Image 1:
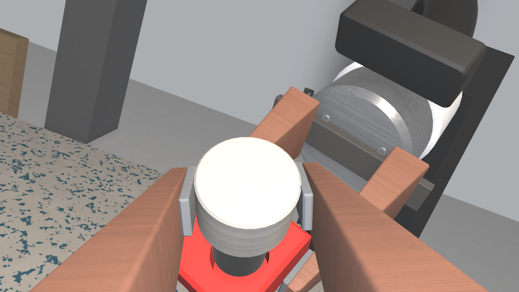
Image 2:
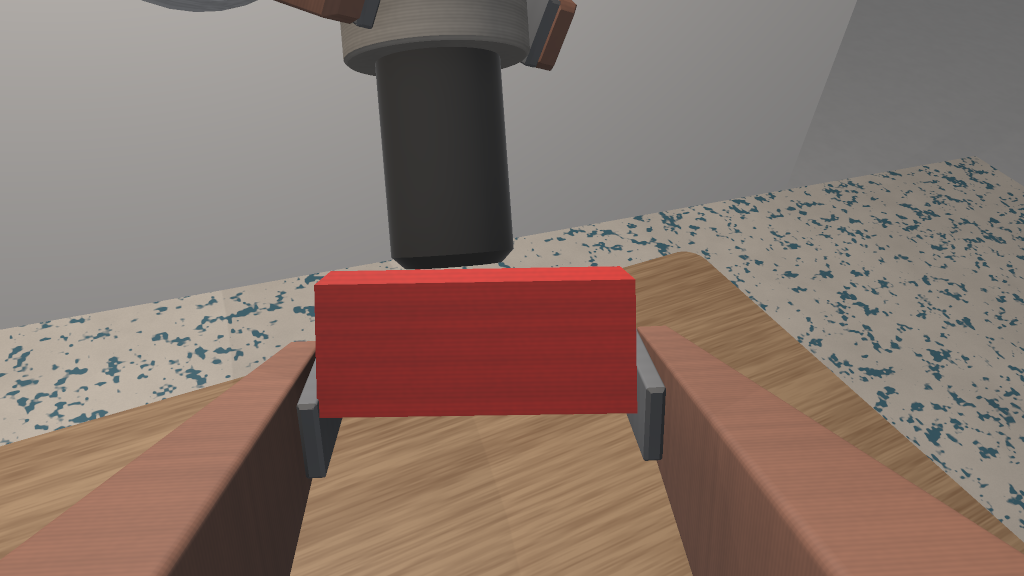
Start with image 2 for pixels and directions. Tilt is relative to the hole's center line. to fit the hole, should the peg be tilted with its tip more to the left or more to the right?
left
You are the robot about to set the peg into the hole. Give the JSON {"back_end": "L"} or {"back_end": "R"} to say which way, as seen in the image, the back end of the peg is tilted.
{"back_end": "L"}
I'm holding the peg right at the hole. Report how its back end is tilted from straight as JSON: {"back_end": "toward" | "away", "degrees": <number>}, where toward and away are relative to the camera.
{"back_end": "toward", "degrees": 3}
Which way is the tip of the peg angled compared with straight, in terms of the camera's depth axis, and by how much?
Away from the camera, 3°
